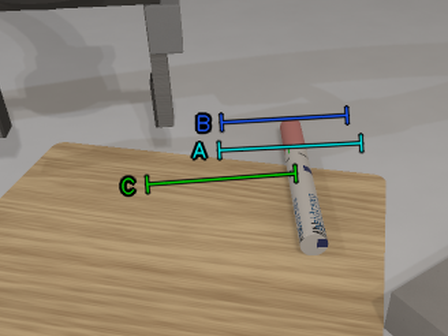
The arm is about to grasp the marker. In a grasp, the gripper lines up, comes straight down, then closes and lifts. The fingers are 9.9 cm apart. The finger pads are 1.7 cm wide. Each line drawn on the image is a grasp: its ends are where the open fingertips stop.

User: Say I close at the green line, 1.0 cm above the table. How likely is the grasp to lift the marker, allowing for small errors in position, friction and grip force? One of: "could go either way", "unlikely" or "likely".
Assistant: unlikely
